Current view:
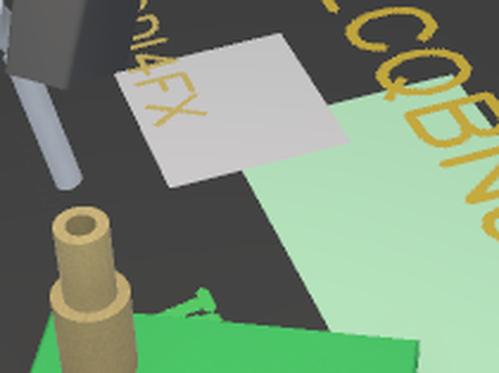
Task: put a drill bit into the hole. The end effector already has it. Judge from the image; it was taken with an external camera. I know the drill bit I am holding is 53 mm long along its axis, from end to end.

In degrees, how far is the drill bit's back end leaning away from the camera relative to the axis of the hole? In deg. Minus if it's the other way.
3
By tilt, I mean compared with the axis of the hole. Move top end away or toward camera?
toward
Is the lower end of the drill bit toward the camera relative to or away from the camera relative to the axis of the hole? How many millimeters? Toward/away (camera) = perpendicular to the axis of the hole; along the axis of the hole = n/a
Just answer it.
Away, 1 mm
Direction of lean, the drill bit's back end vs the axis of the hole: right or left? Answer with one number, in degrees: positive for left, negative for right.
12
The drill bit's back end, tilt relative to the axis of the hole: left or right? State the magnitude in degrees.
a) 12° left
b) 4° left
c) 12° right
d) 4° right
a
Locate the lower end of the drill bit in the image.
x=69, y=182
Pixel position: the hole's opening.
x=80, y=225
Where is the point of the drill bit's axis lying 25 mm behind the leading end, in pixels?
x=13, y=45
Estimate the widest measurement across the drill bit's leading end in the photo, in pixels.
27 px
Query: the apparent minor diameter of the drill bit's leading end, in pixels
16 px
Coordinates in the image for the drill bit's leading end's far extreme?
x=68, y=174
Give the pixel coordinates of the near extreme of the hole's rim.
x=82, y=235
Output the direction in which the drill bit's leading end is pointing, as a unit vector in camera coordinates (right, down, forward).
[0.32, 0.71, 0.63]
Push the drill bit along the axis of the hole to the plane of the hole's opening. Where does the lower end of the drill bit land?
x=75, y=223
